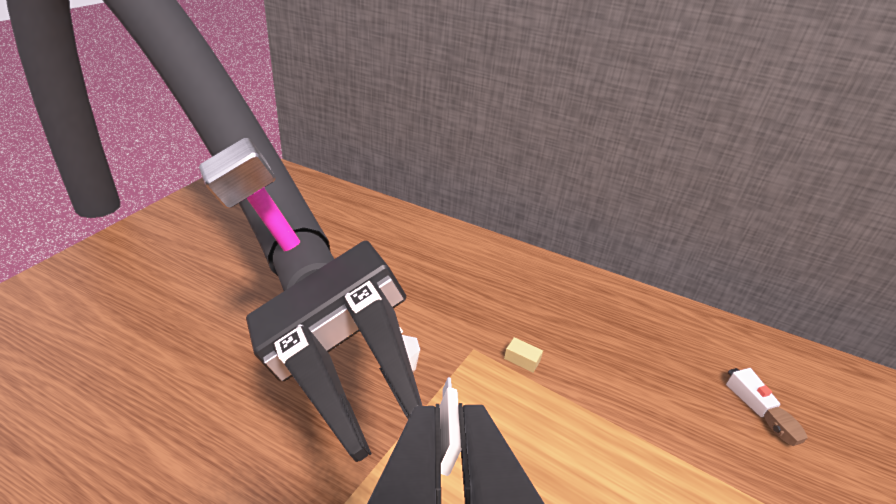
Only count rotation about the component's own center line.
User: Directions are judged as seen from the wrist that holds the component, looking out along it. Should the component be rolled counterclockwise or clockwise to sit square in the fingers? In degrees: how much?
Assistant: 23° counterclockwise
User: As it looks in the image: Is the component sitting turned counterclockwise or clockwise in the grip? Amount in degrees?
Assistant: 23° clockwise
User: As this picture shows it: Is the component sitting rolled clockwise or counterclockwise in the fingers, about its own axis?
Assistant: Clockwise
